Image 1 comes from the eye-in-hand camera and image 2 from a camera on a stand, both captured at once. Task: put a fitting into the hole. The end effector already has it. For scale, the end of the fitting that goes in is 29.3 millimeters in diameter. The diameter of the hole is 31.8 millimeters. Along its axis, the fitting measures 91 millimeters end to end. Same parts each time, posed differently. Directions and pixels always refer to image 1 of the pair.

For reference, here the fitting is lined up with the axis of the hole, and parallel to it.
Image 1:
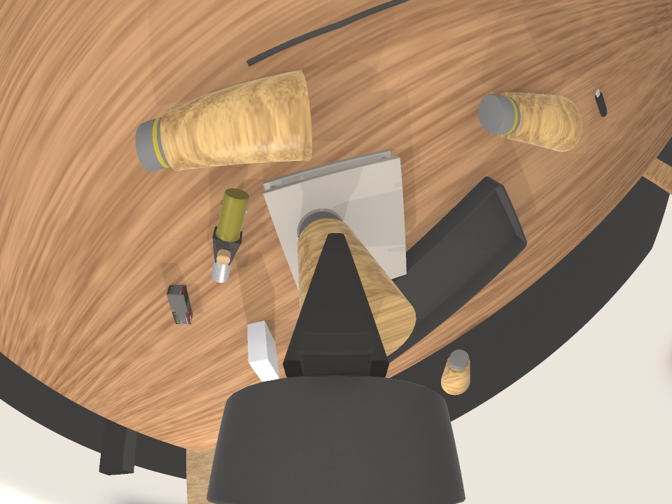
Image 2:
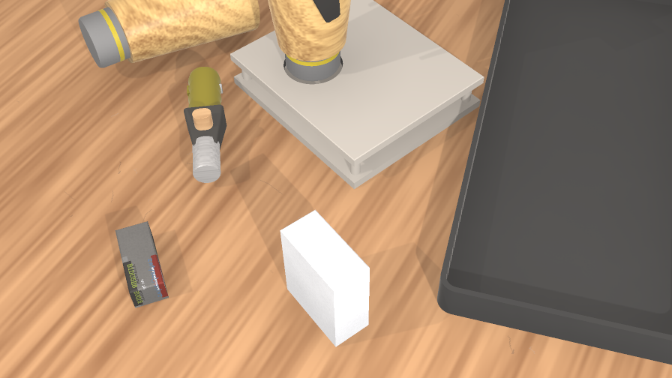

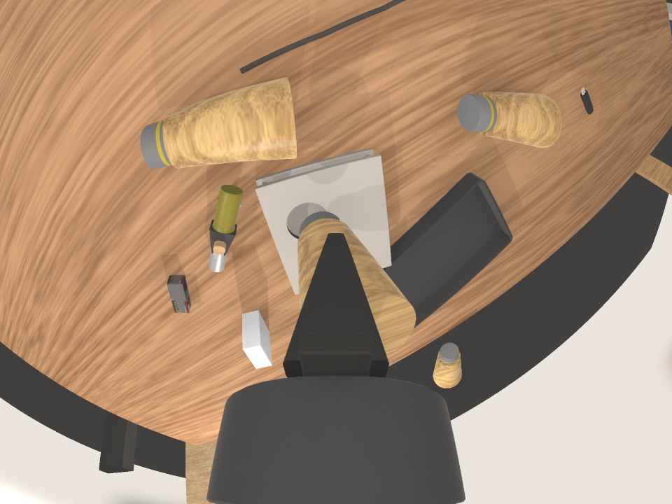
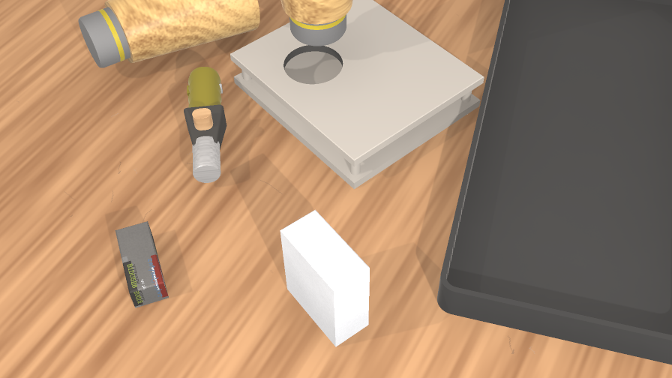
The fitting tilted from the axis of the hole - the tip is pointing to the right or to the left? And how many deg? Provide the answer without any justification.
0°

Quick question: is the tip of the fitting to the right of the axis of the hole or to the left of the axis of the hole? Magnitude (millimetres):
right, 6.6 mm

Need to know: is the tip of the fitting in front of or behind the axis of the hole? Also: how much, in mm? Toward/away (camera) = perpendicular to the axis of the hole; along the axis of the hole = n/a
in front, 2.1 mm
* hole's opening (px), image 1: (308, 222)
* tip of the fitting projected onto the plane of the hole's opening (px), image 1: (315, 217)

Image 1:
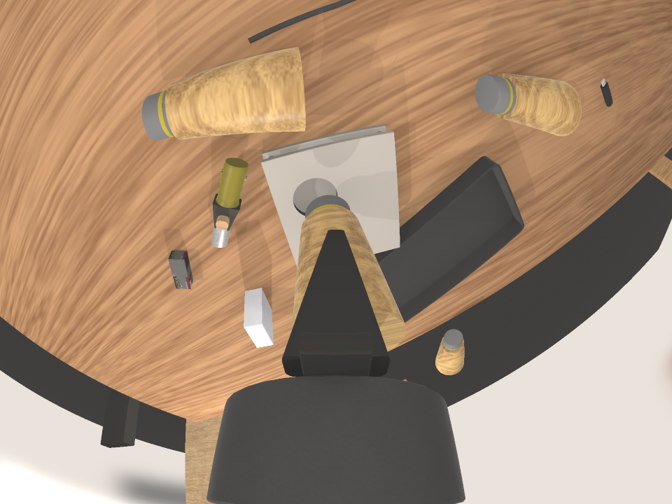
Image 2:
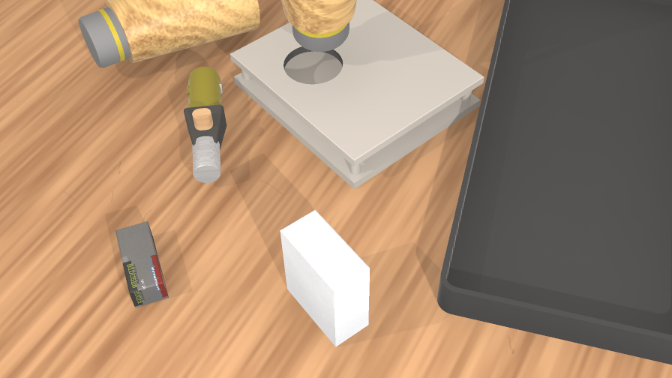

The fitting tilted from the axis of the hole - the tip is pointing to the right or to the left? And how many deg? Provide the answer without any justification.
right, 5°

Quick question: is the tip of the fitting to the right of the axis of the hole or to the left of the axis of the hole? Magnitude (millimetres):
right, 5.2 mm

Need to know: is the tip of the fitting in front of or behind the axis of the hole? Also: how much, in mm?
behind, 1.4 mm
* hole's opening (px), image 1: (315, 198)
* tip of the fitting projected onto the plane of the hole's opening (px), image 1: (323, 198)

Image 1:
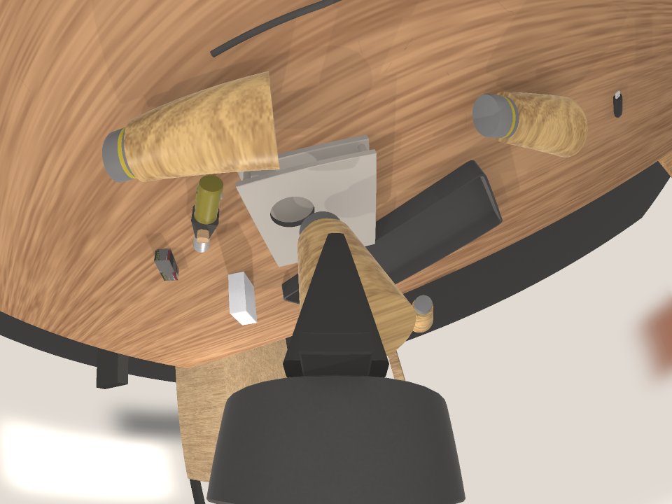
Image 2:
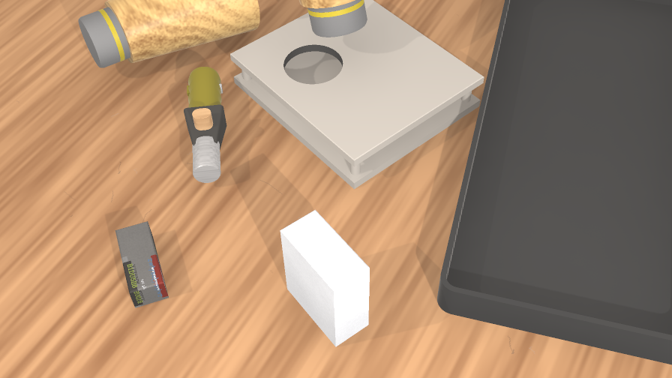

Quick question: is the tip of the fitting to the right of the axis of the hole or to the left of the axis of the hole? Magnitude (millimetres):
right, 16.7 mm

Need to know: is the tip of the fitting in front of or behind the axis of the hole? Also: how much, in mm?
behind, 2.2 mm
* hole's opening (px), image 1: (292, 212)
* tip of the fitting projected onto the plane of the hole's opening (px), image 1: (316, 210)

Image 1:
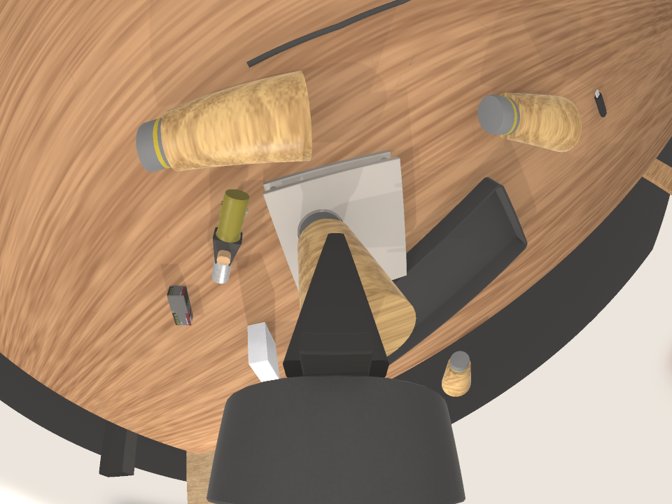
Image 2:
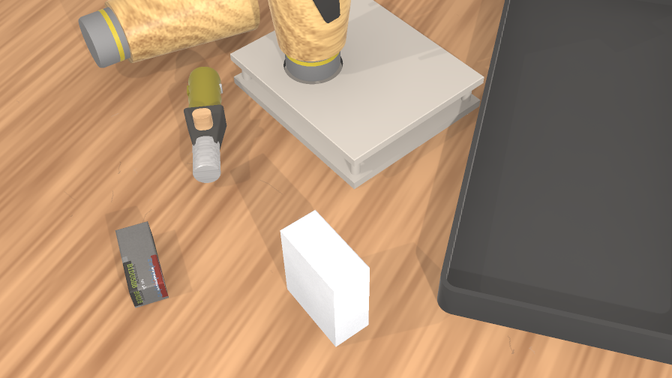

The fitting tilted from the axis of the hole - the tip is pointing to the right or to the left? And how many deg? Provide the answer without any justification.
0°

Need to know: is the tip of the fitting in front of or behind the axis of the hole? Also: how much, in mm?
in front, 0.1 mm
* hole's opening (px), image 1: (320, 230)
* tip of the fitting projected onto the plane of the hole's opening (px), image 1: (320, 230)

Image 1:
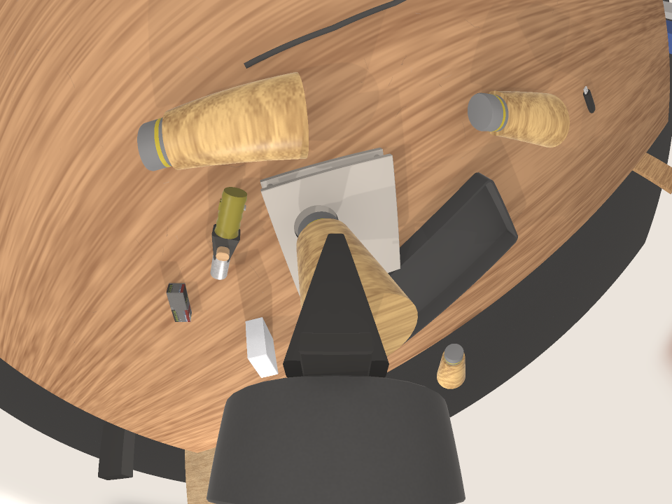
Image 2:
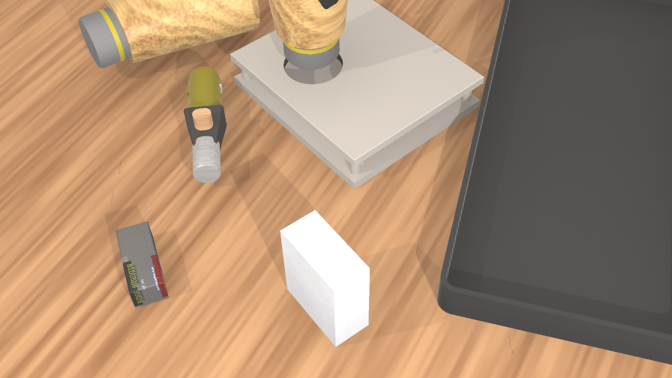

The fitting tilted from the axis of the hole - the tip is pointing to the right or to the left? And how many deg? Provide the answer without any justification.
0°

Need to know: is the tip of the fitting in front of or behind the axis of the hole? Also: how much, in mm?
in front, 0.9 mm
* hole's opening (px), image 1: (316, 225)
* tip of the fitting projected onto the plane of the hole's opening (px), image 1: (316, 224)
